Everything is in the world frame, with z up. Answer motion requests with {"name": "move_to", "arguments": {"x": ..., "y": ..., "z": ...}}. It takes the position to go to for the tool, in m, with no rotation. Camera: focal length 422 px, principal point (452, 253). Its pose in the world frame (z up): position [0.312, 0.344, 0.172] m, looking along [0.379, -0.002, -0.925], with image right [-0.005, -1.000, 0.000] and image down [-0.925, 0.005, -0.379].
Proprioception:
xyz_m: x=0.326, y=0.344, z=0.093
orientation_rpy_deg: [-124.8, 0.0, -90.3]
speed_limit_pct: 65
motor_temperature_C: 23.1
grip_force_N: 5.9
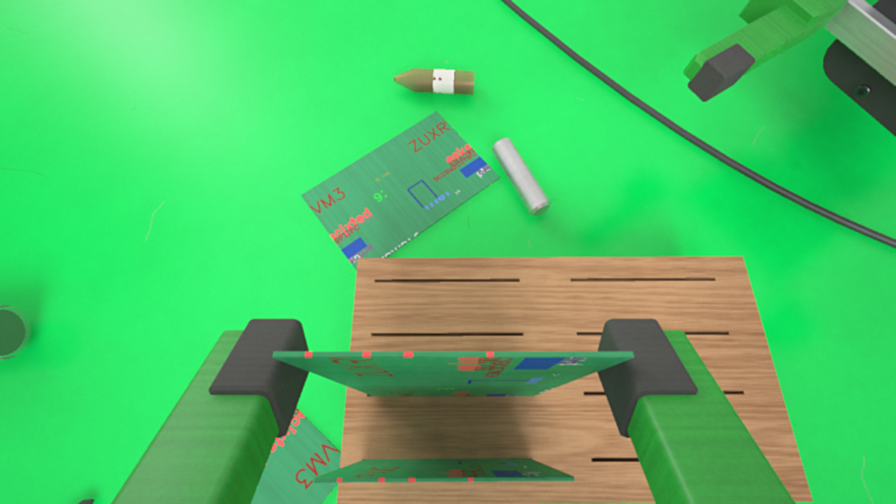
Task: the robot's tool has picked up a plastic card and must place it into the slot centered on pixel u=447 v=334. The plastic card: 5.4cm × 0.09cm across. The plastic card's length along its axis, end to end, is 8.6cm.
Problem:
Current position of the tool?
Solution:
x=0.326, y=0.344, z=0.093
